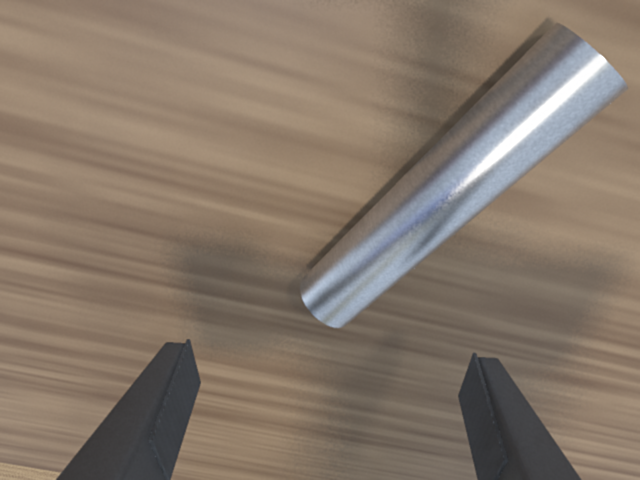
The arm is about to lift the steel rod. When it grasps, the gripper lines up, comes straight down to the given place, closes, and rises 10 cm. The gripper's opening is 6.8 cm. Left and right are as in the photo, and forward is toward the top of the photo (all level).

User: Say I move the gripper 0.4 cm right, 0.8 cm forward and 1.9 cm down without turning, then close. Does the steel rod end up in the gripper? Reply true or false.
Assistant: false
